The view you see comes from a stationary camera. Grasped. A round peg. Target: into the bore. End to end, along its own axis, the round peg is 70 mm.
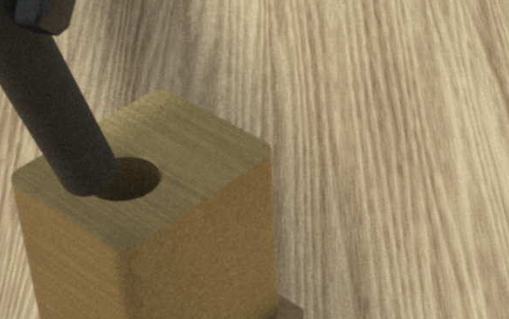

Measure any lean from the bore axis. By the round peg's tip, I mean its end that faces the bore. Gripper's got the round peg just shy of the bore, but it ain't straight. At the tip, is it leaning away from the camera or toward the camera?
Away
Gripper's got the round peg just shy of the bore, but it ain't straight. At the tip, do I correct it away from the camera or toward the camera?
Toward
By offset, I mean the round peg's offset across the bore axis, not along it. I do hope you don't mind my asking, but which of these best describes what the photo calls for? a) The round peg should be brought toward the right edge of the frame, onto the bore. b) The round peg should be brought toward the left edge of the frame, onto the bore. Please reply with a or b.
a
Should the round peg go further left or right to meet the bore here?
right
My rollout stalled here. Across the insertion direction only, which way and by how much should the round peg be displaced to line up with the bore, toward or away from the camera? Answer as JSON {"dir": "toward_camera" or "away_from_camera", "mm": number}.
{"dir": "away_from_camera", "mm": 9}
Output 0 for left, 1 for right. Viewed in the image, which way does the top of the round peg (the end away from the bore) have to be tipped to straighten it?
1
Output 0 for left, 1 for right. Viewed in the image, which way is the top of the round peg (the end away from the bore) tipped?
0
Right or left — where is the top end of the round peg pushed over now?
It is pushed over to the left.
